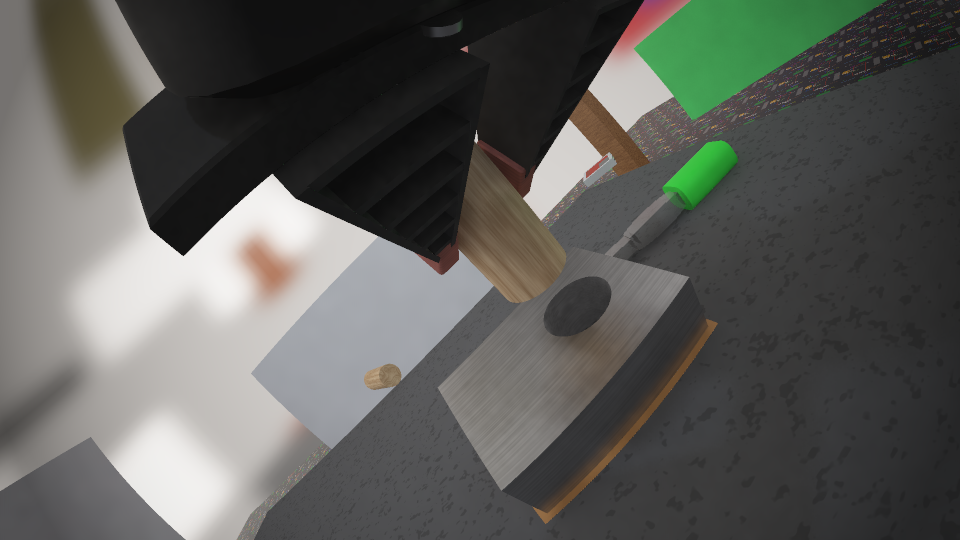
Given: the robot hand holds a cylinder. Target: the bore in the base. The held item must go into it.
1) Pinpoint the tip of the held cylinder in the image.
(534, 273)

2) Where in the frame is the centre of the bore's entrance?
(576, 305)

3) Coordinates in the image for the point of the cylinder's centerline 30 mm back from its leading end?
(468, 199)

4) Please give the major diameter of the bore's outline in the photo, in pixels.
77 px

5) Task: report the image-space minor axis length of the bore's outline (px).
47 px

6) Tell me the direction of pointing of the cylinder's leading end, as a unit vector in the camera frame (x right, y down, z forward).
[0.64, 0.66, 0.39]

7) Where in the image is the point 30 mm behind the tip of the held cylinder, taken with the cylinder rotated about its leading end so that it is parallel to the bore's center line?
(471, 196)

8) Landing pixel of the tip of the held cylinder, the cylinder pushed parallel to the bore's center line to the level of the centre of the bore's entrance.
(556, 301)

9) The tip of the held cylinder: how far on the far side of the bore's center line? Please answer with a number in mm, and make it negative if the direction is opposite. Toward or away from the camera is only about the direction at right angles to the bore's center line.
+7.8

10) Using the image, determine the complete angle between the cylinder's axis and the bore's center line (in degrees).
2.1°
